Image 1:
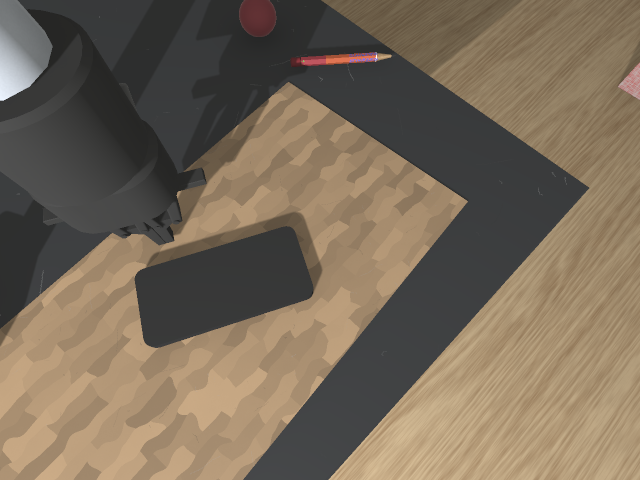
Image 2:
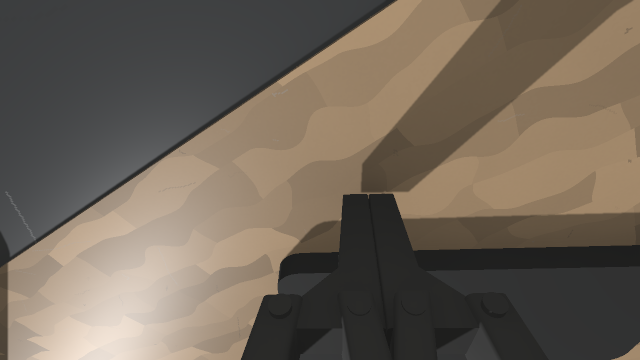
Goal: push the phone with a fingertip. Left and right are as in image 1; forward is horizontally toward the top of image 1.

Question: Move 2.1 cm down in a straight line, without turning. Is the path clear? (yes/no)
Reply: no
